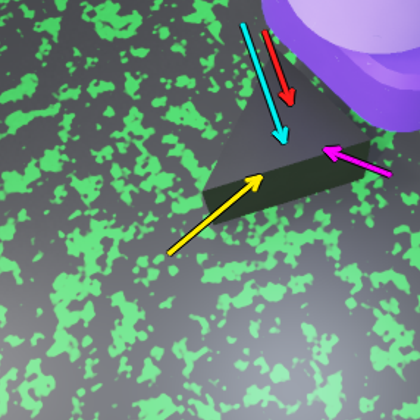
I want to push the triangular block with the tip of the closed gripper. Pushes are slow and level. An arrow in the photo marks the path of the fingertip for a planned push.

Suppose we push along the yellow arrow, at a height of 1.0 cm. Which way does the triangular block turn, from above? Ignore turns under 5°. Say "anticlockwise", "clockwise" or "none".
none
